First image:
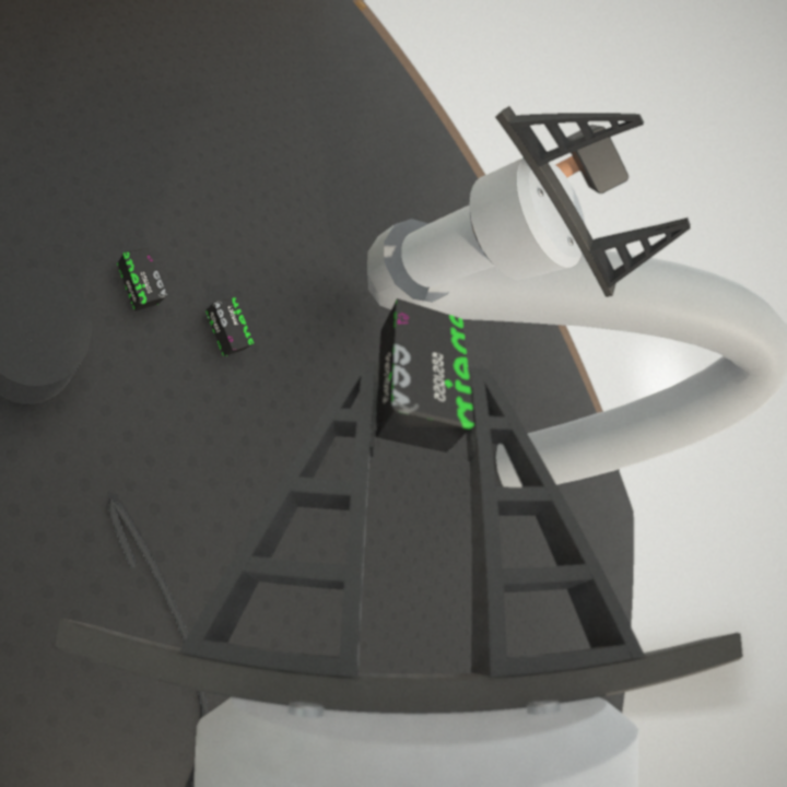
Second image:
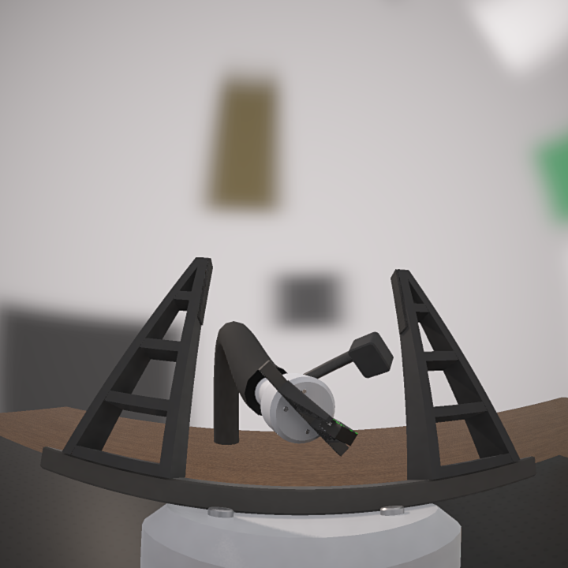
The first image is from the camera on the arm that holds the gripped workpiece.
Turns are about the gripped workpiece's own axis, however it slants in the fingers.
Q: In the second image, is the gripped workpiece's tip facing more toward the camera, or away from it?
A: Toward
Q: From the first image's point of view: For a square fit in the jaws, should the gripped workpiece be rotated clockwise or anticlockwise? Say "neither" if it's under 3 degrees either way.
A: Anticlockwise
